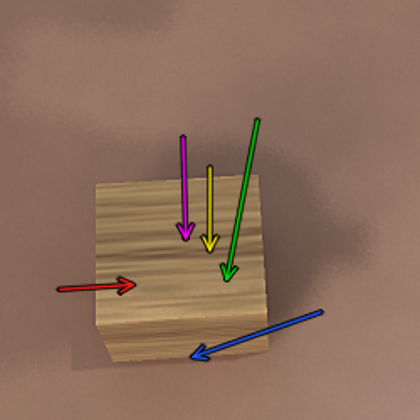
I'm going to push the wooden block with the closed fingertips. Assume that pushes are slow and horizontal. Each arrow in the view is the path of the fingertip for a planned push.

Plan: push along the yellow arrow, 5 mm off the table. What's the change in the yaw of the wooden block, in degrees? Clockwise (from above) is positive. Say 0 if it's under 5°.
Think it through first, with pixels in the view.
The push goes from [210, 166] to [209, 250].
In the view, it goes mostly down.
The center of mass is at [184, 270]. Projected to the push's height, it's at [188, 286].
The push's line passes right of the center of mass.
Pushing down, right of the center of mass, turns it clockwise.
Answer: 11
